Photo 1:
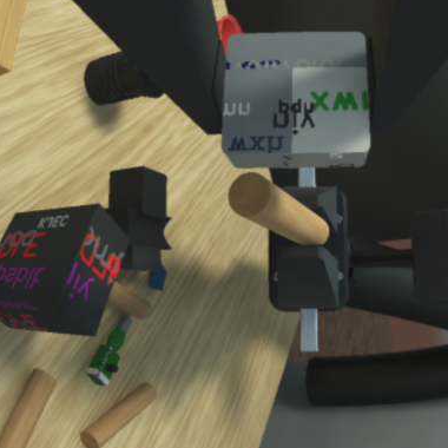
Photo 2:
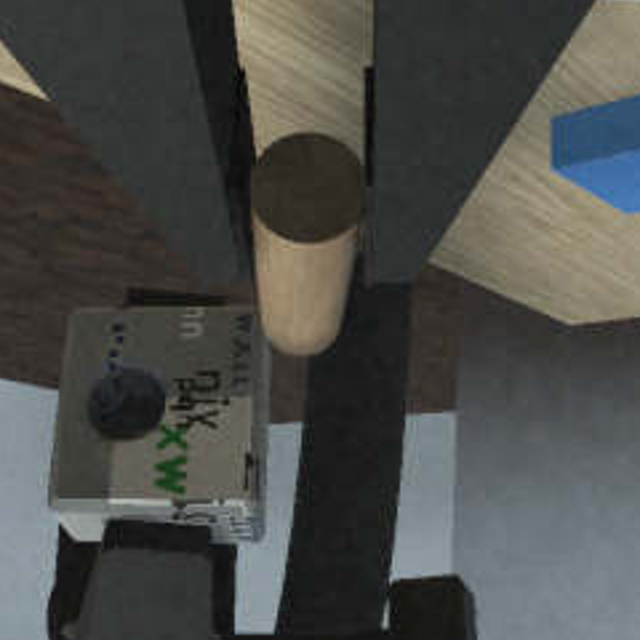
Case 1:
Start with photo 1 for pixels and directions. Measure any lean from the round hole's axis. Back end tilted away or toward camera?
toward

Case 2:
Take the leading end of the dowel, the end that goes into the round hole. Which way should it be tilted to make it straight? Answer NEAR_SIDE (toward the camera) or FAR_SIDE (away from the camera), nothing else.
NEAR_SIDE

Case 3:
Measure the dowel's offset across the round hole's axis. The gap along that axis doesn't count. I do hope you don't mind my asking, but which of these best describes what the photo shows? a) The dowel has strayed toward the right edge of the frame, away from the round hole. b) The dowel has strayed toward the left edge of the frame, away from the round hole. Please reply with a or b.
b

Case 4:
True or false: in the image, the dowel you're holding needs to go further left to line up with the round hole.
False

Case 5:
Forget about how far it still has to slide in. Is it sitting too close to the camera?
Yes

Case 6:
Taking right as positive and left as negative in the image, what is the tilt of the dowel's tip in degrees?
-14°

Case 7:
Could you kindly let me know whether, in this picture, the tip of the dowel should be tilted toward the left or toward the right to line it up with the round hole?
The tip should be tilted toward the right.

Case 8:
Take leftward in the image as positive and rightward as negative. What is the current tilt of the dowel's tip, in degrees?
14°
